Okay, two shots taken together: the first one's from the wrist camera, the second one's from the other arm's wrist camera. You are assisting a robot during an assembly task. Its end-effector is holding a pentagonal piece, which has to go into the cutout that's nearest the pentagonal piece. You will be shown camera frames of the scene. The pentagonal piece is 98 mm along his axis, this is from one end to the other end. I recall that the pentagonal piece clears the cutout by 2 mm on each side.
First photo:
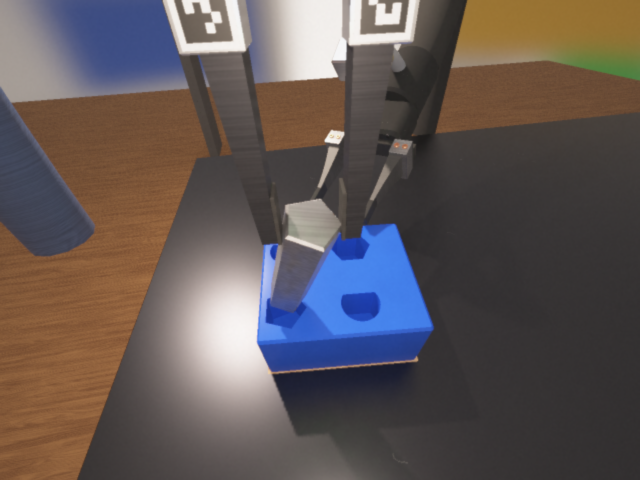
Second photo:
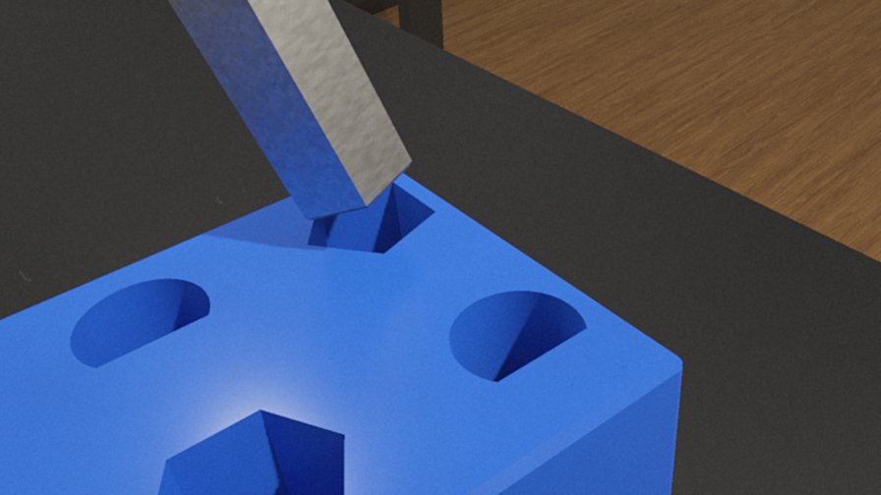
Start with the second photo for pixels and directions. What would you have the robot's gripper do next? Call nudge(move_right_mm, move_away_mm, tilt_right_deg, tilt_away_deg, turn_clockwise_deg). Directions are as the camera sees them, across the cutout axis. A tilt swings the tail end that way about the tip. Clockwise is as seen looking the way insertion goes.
nudge(0.9, 5.4, 18, -7, 0)
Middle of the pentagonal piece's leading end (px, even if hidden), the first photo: (286, 294)
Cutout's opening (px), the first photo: (284, 309)
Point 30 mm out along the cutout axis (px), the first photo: (278, 286)
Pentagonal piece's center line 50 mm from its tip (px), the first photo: (296, 266)
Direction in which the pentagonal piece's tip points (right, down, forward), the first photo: [-0.21, 0.49, 0.85]
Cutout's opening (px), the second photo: (367, 217)
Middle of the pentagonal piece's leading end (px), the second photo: (358, 187)
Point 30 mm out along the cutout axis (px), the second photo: (346, 104)
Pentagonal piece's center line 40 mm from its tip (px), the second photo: (267, 30)
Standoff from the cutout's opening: 12 mm
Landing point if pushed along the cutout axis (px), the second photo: (366, 229)
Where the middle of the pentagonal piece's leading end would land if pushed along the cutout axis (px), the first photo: (288, 303)
